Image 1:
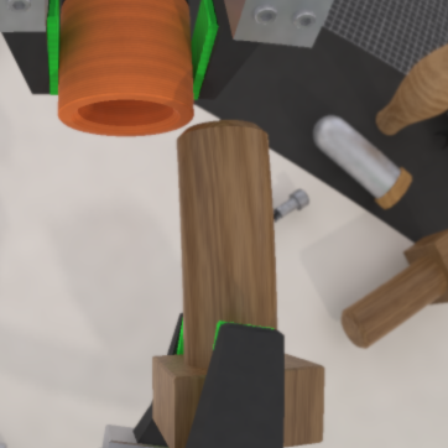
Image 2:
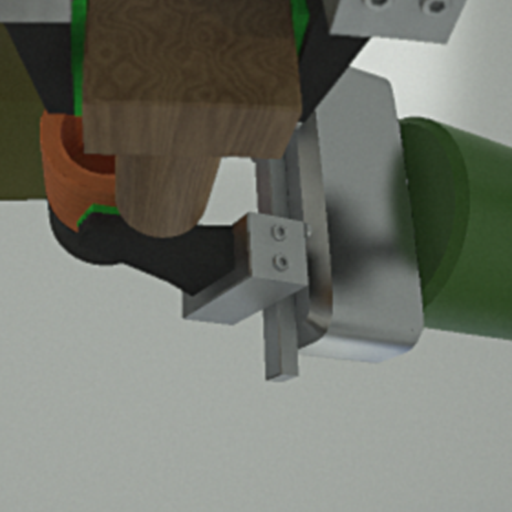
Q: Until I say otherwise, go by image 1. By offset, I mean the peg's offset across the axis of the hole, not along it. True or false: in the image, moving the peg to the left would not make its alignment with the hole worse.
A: True
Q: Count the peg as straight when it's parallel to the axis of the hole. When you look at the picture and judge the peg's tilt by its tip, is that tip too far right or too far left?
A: The tip is too far left.
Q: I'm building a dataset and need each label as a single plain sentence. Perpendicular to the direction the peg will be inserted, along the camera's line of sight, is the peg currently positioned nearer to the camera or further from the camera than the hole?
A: It is positioned nearer to the camera.
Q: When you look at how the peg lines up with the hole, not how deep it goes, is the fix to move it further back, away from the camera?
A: Yes
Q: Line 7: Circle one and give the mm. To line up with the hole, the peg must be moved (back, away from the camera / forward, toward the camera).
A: Back, away from the camera, 8.1 mm
